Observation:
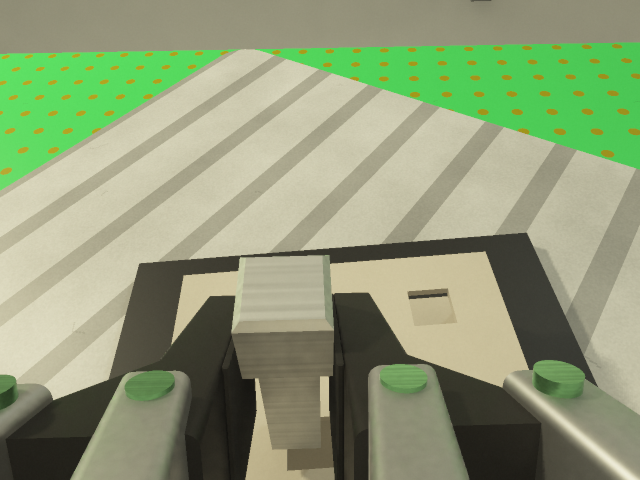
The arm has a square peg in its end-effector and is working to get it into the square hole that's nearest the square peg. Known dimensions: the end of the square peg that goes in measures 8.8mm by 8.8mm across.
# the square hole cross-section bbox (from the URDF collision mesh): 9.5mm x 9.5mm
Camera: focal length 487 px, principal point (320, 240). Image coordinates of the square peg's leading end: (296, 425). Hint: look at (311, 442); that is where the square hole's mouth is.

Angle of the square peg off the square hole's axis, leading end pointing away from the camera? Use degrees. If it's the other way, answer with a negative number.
-1.3

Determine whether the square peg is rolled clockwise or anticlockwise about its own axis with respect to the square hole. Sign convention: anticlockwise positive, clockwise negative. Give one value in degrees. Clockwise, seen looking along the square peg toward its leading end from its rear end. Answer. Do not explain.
-0.9

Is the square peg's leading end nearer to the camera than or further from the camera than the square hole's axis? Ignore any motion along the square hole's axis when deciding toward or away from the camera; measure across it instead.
further

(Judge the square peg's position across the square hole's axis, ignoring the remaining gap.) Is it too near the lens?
No

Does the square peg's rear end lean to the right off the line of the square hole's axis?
yes

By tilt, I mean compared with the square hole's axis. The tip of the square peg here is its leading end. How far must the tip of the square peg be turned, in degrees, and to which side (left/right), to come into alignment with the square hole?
3.8 degrees, right

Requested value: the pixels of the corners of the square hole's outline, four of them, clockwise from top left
(286, 419), (335, 415), (338, 467), (286, 470)

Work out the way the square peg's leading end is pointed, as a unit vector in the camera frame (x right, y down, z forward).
[0.01, 0.70, 0.71]

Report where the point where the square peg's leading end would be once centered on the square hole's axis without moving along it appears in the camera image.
(310, 434)

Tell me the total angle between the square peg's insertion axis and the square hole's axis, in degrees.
4.0
